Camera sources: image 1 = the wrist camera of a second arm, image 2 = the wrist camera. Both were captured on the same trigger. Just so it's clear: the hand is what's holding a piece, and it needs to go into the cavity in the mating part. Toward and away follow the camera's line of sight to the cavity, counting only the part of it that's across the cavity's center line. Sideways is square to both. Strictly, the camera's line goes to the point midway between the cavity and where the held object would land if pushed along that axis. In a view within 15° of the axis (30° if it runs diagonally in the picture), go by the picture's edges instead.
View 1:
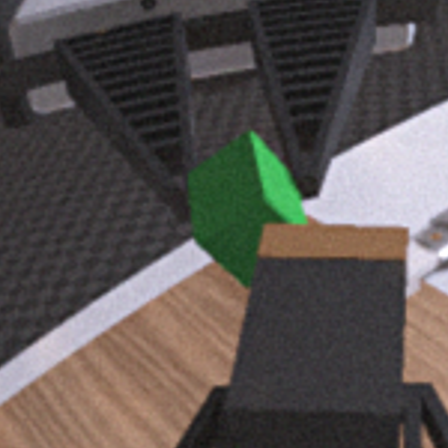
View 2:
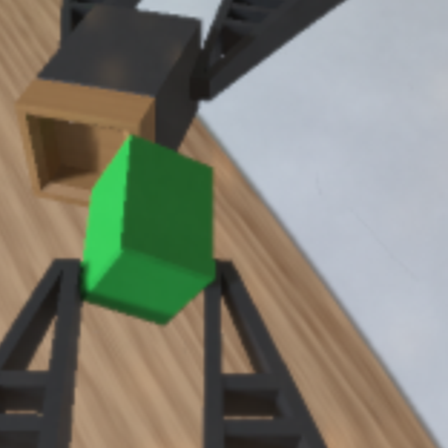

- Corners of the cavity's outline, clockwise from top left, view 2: [33, 121], [120, 136], [126, 204], [46, 187]
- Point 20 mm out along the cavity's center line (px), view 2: [29, 249]
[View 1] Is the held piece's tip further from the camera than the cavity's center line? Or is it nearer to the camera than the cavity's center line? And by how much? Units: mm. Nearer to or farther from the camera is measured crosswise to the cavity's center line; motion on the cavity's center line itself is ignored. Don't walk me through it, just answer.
0 mm
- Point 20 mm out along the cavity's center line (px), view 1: [349, 198]
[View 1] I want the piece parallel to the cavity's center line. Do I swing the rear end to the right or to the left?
Right
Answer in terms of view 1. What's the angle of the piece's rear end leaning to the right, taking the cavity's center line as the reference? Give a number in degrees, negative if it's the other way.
-16
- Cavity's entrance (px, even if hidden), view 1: [339, 275]
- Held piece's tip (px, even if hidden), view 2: [151, 176]
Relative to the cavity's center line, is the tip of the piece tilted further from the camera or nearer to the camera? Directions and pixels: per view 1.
Nearer
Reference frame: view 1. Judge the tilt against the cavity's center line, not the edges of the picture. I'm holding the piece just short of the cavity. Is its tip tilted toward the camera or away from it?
Toward the camera.
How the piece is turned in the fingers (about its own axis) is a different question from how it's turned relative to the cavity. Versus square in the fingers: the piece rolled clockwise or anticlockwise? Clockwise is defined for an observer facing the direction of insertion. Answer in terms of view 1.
Clockwise
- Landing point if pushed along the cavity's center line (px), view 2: [157, 163]
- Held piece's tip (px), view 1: [255, 245]
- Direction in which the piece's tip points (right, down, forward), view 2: [0.01, -0.87, 0.50]
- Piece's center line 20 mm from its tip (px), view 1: [242, 180]
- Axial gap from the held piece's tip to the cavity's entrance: 3 mm
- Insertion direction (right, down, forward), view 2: [0.30, -0.80, 0.52]
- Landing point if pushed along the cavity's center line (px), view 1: [252, 258]
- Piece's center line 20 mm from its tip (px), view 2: [145, 279]
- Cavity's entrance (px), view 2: [81, 163]
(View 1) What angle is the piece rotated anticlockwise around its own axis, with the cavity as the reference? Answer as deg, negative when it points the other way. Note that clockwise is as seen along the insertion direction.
-30
